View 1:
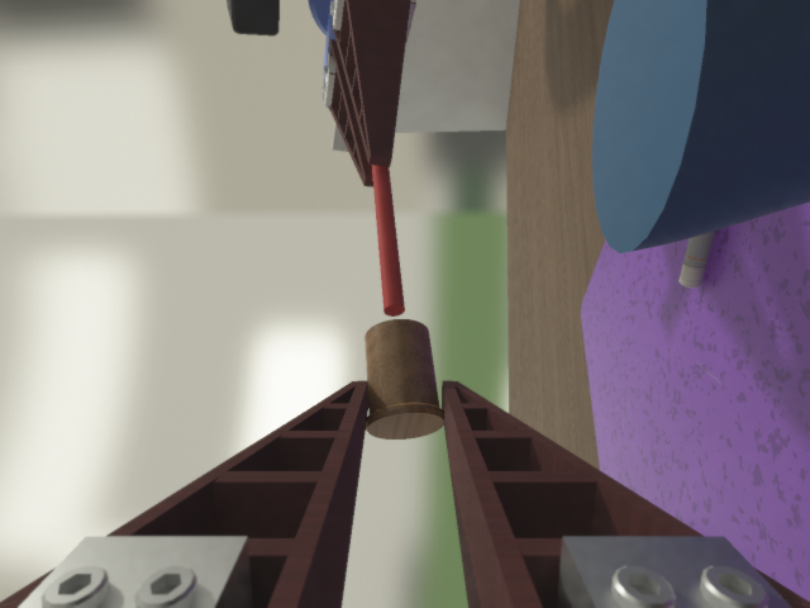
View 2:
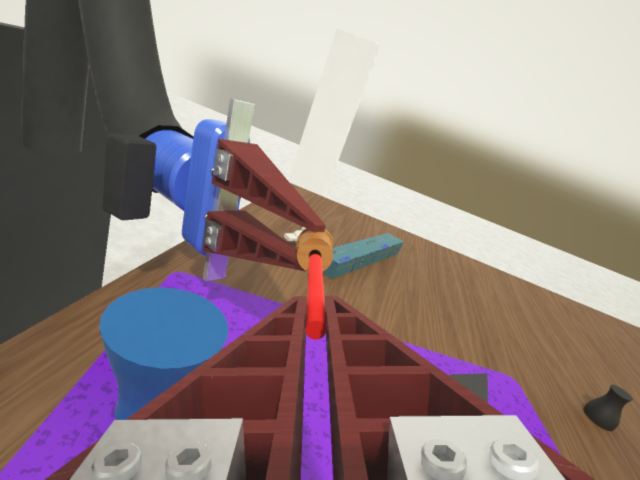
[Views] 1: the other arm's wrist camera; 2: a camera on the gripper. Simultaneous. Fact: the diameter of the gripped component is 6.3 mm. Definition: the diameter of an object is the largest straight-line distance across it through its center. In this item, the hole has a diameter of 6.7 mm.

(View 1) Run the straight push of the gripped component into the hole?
Yes. It's lined up and straight, so slide it straight in.
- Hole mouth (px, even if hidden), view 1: (397,336)
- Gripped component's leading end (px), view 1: (394,310)
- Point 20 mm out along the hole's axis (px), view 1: (391,279)
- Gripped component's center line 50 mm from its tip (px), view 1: (382,192)
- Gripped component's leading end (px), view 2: (315,260)
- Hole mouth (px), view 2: (315,255)
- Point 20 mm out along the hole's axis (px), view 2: (315,267)
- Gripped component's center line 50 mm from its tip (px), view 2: (315,298)
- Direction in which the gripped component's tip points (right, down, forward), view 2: [-0.02, -0.23, 0.97]
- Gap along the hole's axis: 8.7 mm
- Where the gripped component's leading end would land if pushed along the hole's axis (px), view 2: (315,255)
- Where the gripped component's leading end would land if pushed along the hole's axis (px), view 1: (396,336)
